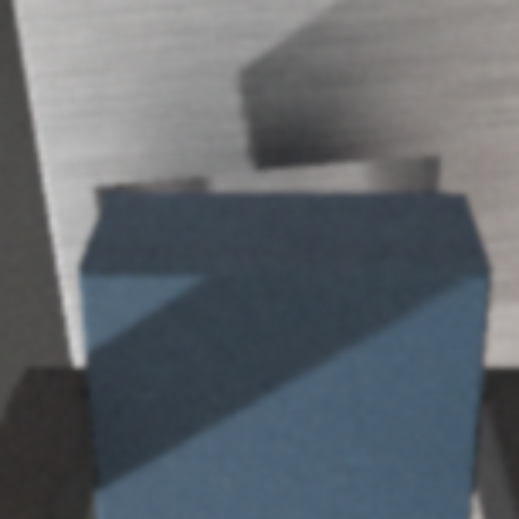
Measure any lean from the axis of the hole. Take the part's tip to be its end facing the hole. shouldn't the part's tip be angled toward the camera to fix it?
yes

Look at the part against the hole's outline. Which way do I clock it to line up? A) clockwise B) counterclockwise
B

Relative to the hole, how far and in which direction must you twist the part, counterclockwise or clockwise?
Twist it 3° counterclockwise.

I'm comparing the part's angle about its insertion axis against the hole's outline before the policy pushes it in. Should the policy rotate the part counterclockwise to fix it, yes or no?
Yes.

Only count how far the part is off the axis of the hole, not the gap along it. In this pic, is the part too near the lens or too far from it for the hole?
Too near

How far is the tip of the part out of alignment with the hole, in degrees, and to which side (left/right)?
6 degrees, right

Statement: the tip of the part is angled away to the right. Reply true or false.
true
